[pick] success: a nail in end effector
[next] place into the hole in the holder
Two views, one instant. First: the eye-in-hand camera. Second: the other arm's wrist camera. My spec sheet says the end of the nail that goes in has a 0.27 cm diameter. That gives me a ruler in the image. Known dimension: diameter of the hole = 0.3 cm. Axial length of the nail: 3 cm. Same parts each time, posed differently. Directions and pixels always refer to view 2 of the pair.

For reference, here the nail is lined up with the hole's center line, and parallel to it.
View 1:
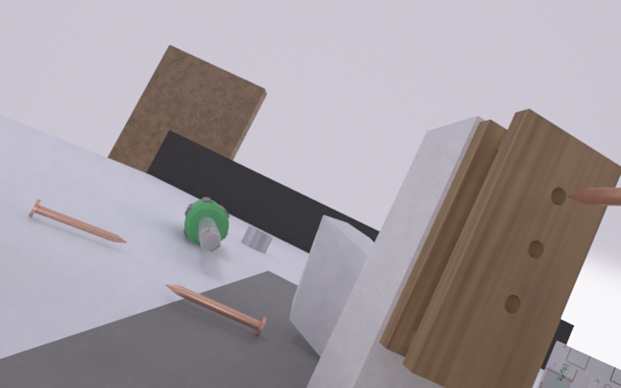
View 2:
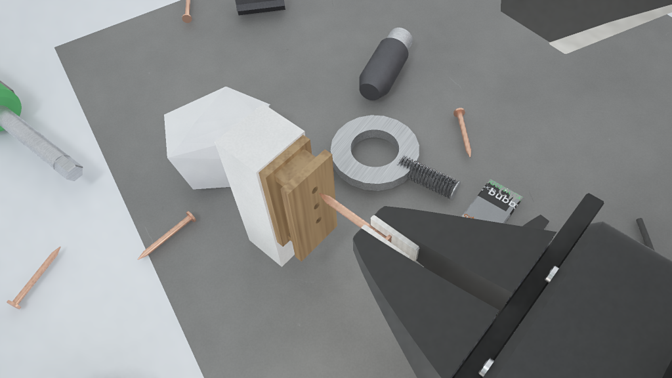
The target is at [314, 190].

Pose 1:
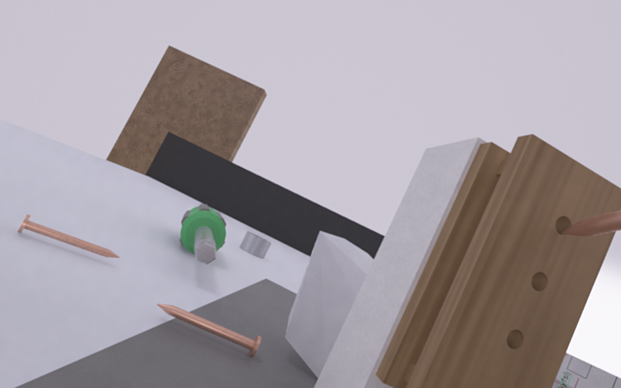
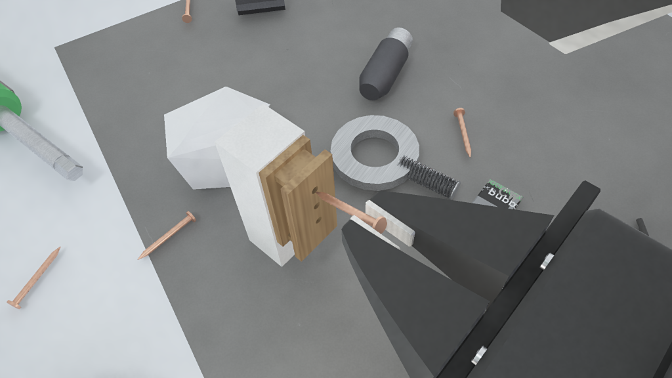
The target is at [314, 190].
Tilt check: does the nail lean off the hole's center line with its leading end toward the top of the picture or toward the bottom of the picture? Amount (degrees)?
6° down
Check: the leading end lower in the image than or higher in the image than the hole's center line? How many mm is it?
0.3 mm lower
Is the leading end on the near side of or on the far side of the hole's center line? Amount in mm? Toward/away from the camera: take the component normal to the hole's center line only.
1.2 mm to the far side
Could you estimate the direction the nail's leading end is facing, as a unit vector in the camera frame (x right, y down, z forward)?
[-0.69, -0.35, 0.63]

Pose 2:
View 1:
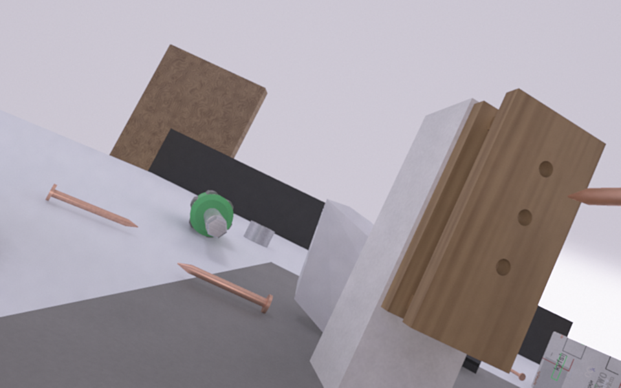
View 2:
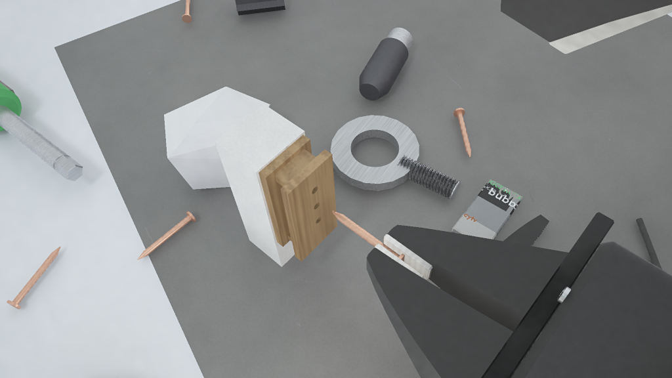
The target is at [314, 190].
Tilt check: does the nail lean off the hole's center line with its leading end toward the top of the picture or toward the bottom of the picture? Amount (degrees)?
0°
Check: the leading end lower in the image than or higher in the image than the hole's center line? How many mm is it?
2.4 mm lower
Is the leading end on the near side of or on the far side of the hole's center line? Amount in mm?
5.0 mm to the far side
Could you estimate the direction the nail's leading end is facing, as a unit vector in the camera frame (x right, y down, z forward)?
[-0.75, -0.53, 0.40]

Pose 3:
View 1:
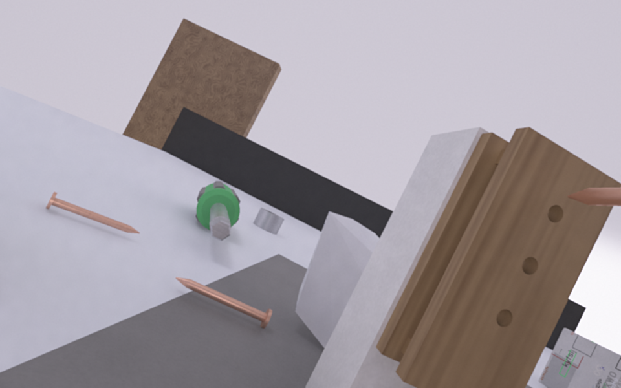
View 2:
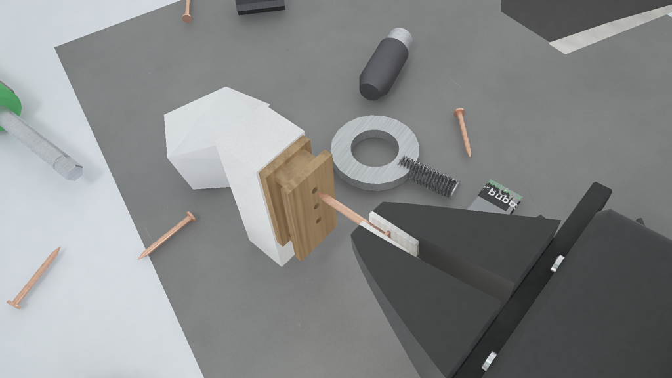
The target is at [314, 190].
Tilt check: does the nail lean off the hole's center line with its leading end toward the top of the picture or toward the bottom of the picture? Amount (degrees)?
2° down
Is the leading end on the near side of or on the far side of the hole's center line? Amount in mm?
3.1 mm to the near side
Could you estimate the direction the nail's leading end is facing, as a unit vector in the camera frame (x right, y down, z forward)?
[-0.75, -0.48, 0.46]

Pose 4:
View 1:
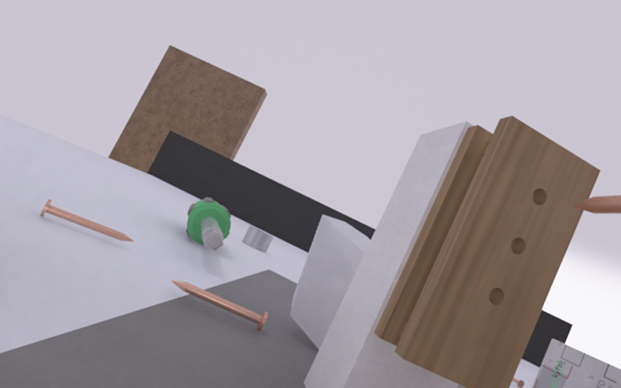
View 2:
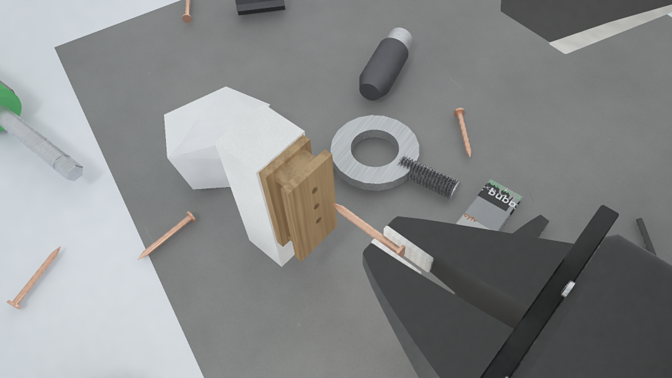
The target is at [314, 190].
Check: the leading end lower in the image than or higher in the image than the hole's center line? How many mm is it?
0.1 mm lower
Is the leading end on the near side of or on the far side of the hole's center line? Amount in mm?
1.4 mm to the far side
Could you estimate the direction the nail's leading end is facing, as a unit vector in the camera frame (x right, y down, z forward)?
[-0.73, -0.52, 0.45]
